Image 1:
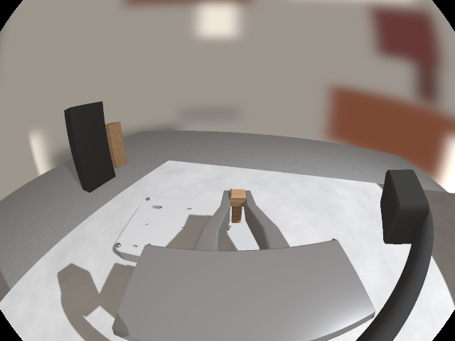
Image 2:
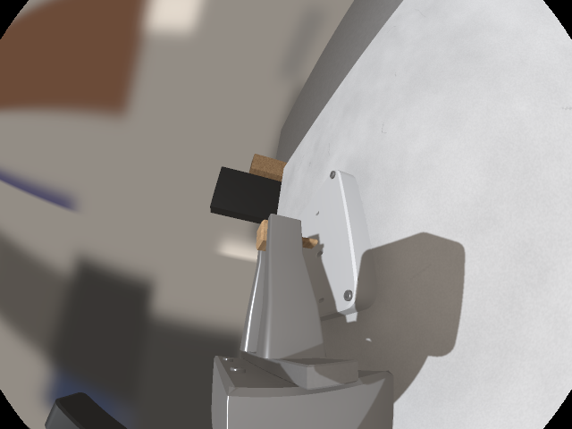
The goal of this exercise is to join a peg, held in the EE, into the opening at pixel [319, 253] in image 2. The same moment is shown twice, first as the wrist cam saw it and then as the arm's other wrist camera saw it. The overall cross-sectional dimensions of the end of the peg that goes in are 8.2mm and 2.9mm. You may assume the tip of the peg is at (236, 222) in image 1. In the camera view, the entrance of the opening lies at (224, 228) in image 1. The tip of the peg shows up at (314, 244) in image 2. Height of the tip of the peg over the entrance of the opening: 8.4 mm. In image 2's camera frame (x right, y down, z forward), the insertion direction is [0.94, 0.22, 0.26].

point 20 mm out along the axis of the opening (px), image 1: (224, 211)
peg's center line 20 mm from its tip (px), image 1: (237, 203)
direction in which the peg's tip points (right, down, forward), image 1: [-0.01, 0.90, 0.44]
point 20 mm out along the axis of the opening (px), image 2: (288, 247)
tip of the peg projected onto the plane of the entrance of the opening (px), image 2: (327, 246)
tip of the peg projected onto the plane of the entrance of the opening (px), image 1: (235, 229)

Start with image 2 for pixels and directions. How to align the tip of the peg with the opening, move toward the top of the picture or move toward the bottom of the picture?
down

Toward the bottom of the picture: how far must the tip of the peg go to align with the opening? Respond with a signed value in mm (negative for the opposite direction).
4.6

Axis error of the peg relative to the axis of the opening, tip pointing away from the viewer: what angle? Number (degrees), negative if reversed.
1

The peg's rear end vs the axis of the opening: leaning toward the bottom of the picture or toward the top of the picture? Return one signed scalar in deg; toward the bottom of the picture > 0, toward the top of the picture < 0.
2

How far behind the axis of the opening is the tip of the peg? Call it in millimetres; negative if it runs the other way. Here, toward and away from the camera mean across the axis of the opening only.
-8.9

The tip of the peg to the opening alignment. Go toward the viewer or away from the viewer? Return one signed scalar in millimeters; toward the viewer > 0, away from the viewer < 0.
-8.9
